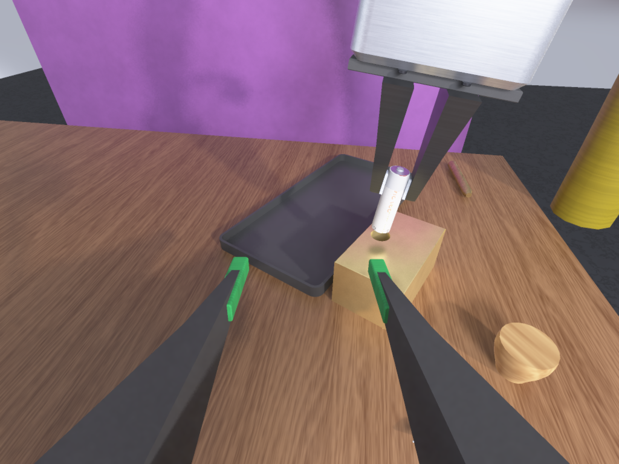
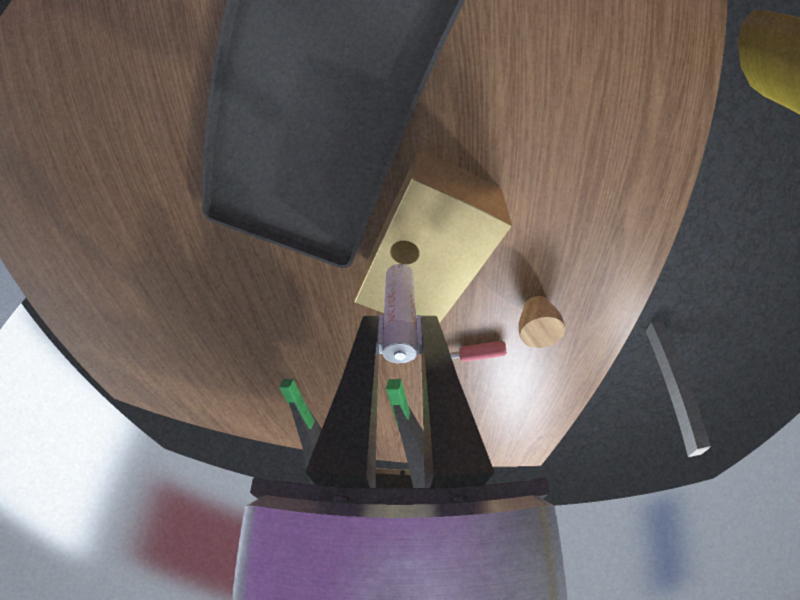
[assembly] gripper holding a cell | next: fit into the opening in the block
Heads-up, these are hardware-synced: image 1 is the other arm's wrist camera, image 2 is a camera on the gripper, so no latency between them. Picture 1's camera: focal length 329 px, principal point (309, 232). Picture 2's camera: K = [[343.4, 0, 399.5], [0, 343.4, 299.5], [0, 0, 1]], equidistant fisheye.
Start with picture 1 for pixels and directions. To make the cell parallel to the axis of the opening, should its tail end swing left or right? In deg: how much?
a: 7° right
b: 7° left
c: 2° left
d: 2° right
b

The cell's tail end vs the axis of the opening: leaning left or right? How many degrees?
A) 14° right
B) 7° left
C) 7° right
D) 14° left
C

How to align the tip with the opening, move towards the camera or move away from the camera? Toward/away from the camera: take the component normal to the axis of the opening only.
Away

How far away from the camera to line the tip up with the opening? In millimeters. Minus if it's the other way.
6

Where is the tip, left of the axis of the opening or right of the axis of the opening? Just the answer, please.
Left

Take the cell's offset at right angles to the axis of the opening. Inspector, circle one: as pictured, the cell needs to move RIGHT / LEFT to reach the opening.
Right
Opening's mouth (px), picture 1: (380, 235)
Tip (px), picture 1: (380, 227)
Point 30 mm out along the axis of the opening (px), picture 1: (386, 203)
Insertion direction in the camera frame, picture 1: [-0.01, 0.79, 0.61]
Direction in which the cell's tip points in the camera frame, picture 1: [-0.13, 0.77, 0.63]
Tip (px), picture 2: (400, 274)
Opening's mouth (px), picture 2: (404, 252)
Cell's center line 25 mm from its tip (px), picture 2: (400, 309)
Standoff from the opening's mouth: 11 mm
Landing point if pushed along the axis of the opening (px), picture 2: (402, 261)
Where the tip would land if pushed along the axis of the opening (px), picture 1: (378, 239)

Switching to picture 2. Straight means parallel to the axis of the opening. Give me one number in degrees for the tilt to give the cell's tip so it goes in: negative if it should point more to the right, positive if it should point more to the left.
-7°
